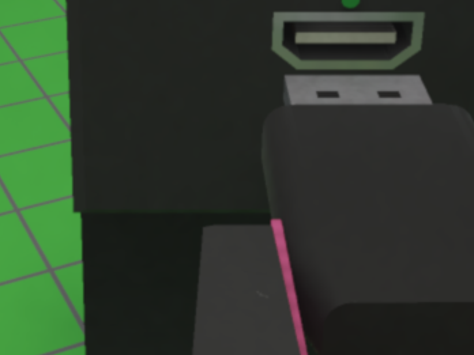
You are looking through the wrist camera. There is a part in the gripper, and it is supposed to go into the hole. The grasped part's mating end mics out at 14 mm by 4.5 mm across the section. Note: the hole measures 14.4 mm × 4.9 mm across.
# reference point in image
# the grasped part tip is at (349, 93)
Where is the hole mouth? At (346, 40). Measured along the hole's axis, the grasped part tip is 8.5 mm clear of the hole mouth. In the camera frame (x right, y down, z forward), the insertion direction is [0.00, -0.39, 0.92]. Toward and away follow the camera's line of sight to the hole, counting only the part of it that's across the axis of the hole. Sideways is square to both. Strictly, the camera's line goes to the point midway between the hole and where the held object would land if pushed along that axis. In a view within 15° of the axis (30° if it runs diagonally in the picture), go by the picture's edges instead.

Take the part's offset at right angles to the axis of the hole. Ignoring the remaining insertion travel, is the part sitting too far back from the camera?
Yes.

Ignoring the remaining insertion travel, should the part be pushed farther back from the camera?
No.

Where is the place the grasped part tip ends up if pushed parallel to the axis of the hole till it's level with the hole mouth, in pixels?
(337, 55)

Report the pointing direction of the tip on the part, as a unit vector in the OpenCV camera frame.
[0.00, -0.39, 0.92]

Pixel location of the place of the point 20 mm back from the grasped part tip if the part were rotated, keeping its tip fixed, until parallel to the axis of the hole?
(387, 205)

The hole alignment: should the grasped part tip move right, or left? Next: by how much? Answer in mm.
2 mm right

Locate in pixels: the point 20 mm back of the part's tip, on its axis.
(388, 205)

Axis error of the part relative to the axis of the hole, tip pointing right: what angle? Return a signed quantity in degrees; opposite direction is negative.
-0.2

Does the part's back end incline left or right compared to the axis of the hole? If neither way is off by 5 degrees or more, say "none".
none
